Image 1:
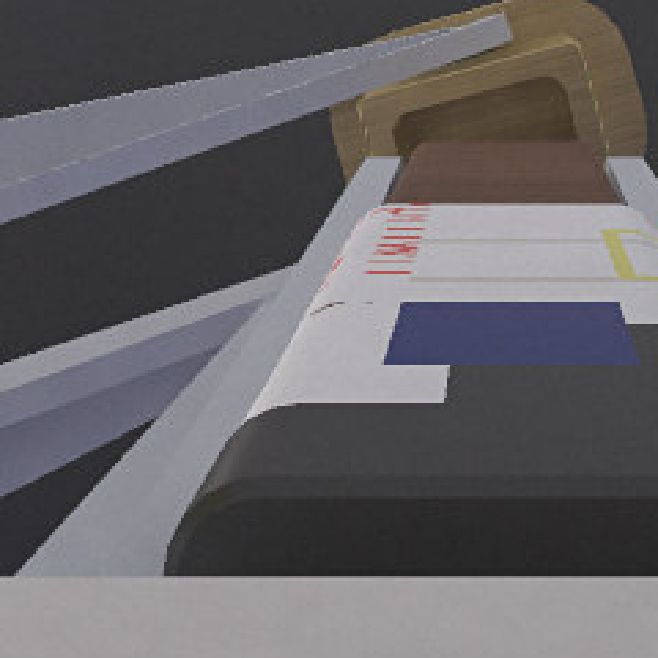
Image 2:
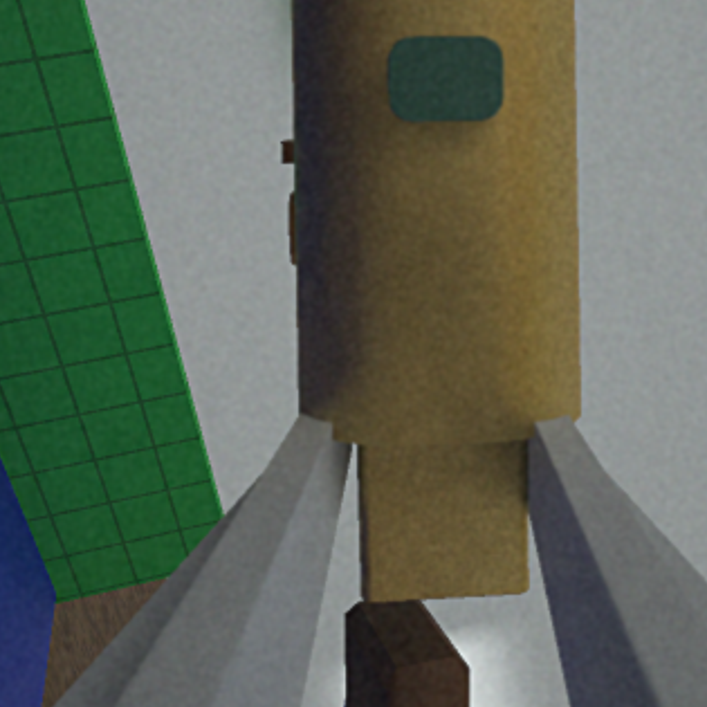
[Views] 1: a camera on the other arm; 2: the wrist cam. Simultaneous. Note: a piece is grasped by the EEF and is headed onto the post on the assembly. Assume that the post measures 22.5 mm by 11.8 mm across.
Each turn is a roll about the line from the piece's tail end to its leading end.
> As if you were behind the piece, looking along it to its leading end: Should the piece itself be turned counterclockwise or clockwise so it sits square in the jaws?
clockwise
